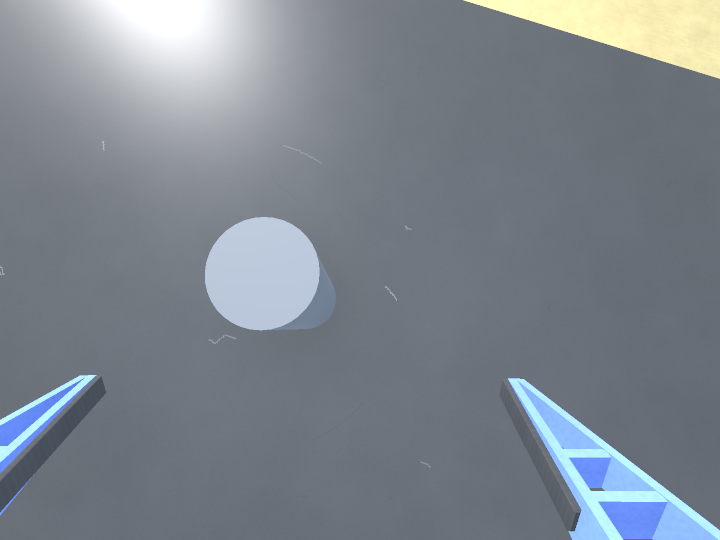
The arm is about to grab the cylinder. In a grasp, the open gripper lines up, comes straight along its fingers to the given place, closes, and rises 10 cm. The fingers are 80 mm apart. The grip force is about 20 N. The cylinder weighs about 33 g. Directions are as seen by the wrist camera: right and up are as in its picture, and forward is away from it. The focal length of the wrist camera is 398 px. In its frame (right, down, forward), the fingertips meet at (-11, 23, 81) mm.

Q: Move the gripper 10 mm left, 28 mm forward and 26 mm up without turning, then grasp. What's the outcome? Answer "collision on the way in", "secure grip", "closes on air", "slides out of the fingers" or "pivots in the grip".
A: secure grip

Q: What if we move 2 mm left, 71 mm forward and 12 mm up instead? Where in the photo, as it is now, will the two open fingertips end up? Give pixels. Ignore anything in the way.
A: (218, 299) and (428, 301)

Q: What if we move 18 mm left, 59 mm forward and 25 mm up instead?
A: (159, 265) and (388, 268)

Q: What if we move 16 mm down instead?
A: (104, 461) and (500, 463)

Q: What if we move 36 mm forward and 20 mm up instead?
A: (184, 280) and (457, 283)

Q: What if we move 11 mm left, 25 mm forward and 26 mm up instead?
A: (121, 258) and (425, 262)
